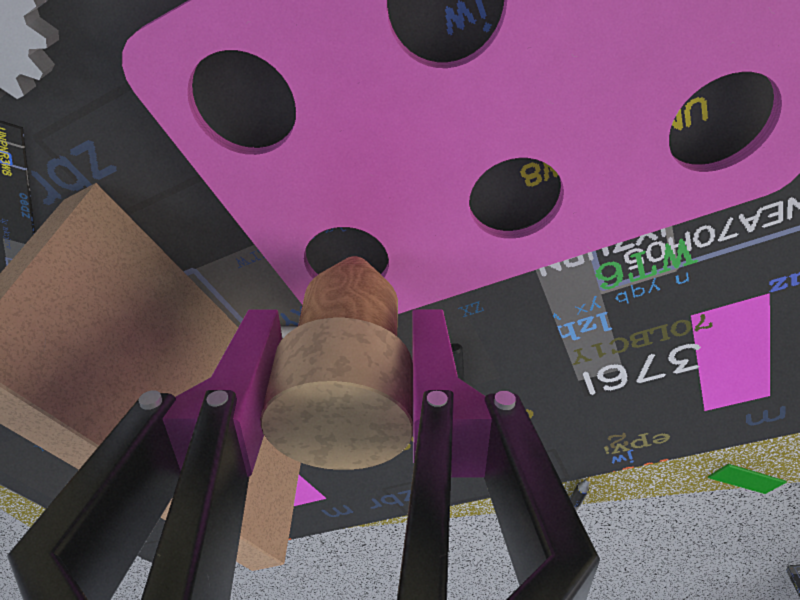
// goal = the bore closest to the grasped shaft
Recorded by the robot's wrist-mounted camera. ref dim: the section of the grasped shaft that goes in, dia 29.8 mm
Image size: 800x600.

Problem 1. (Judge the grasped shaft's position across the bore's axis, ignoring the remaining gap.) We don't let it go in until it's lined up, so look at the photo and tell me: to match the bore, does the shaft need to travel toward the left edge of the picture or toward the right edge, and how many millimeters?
Toward the left edge, 3.2 mm
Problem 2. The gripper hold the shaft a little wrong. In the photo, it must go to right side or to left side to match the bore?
Left side
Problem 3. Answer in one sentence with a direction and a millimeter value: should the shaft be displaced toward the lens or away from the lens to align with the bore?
It should be displaced 3.9 mm away from the lens.
